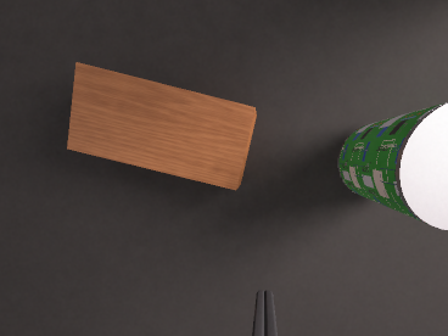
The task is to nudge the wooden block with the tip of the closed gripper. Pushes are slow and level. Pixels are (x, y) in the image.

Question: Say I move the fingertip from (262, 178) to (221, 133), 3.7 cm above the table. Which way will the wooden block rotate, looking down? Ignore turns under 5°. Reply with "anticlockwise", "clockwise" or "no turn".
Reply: anticlockwise
